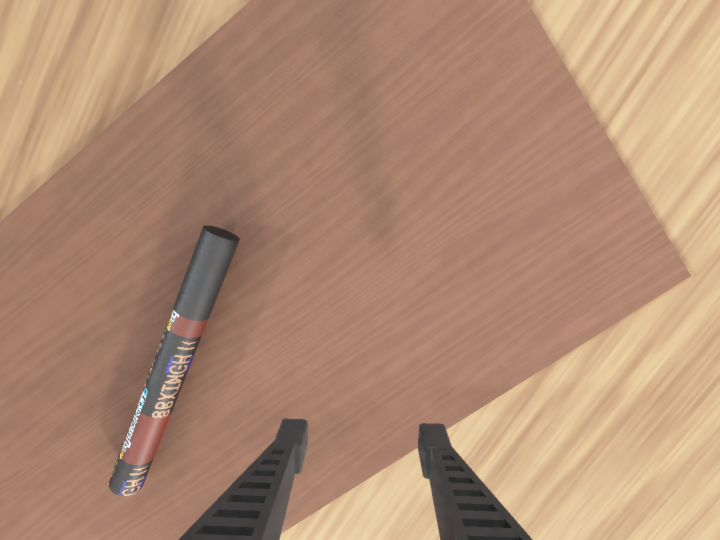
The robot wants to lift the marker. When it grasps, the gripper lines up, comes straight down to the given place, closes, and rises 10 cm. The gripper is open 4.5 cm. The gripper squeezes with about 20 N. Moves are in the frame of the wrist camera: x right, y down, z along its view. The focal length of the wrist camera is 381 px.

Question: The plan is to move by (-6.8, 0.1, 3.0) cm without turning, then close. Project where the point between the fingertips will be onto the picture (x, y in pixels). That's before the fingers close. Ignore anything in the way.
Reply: (223, 409)

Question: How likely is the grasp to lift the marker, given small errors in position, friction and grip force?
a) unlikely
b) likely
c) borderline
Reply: a
